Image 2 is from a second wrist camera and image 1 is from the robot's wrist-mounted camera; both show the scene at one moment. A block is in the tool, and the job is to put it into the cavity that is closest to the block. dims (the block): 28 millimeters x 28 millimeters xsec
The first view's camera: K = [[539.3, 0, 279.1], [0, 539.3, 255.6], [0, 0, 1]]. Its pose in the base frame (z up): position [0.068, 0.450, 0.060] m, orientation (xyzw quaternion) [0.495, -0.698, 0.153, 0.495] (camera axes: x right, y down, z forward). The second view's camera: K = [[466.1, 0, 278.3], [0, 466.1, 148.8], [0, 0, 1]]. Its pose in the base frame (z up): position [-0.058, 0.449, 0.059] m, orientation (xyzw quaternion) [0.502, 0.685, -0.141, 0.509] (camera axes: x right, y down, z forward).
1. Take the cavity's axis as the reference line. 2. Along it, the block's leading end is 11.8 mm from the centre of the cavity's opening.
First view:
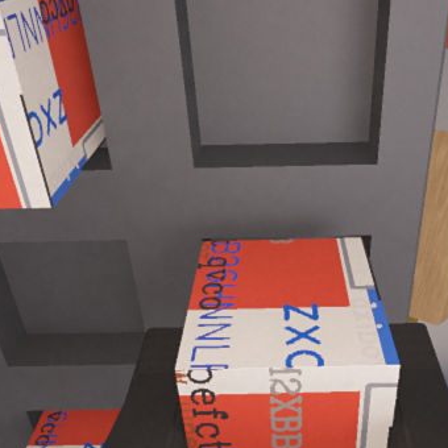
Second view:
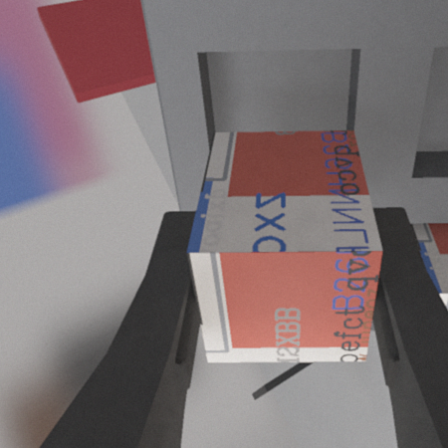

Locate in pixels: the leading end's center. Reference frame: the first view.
(284, 303)

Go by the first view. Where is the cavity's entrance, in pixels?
(287, 304)

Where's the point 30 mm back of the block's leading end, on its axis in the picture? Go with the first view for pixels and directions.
(288, 431)

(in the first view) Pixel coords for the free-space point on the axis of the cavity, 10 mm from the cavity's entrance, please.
(288, 334)

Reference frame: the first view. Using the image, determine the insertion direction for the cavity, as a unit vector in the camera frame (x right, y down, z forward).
[0.00, -0.54, 0.84]

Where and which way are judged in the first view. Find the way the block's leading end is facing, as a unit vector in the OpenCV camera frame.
[-0.01, -0.52, 0.85]

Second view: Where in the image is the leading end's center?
(284, 185)

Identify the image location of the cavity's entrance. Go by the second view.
(280, 121)

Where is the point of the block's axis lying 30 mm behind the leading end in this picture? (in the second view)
(285, 301)

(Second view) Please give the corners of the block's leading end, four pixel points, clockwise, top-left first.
(213, 132), (354, 130), (345, 231), (225, 232)

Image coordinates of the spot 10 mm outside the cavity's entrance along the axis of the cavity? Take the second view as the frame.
(280, 145)

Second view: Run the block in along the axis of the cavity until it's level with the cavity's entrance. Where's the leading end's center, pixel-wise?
(284, 154)

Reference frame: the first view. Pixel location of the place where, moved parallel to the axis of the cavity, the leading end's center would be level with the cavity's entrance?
(283, 268)

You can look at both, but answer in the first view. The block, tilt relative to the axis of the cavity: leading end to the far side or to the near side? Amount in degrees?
Far side, 1 degree

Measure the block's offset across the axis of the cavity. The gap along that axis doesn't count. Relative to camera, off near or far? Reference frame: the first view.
Near

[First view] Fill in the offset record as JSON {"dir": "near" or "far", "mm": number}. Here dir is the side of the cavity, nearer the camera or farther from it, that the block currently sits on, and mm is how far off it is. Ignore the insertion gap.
{"dir": "near", "mm": 9}

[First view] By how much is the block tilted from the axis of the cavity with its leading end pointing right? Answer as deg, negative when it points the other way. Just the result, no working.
-1

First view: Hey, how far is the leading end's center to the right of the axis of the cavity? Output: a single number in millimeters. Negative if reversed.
-1

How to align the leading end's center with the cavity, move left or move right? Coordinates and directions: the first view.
Right

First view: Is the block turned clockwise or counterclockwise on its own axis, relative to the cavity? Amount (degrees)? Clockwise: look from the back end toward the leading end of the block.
0 degrees

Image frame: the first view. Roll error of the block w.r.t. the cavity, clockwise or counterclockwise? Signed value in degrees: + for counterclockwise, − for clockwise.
0

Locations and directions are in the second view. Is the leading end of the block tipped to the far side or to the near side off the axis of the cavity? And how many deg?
Near side, 1 degree
